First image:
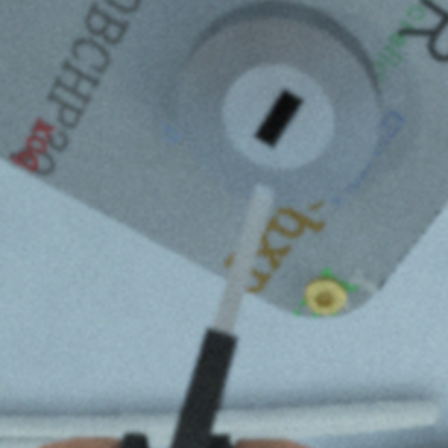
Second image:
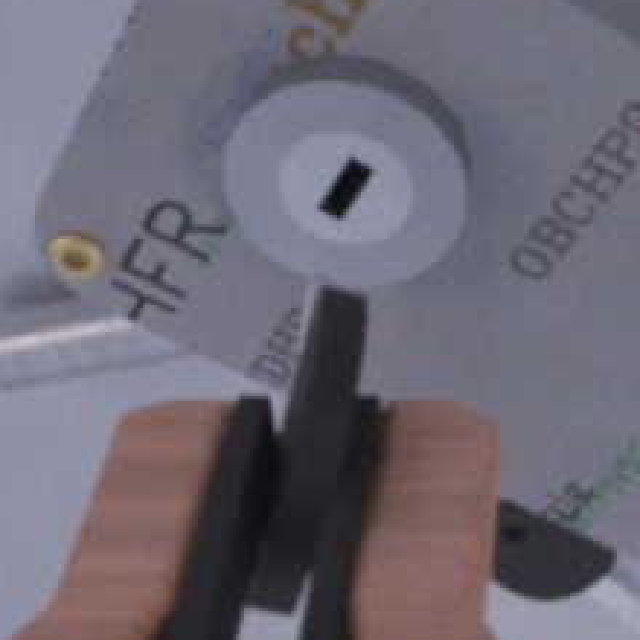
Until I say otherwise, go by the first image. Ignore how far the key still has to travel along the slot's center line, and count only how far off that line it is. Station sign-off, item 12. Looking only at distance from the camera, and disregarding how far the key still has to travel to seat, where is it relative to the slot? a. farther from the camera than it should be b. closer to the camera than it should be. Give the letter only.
a
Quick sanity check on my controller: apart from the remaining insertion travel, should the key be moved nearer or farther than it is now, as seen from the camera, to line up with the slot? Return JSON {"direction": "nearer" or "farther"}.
{"direction": "nearer"}
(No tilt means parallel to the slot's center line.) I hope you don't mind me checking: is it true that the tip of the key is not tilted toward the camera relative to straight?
No
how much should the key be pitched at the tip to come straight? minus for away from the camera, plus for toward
-18°
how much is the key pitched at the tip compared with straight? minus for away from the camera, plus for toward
+18°
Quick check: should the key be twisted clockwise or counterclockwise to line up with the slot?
clockwise
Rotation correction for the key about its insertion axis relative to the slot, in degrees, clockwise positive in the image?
+14
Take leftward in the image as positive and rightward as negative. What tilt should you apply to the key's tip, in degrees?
4°
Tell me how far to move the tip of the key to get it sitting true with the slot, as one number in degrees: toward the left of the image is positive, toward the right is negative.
4°
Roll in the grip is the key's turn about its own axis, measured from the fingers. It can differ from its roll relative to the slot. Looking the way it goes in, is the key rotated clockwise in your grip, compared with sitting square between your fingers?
Yes
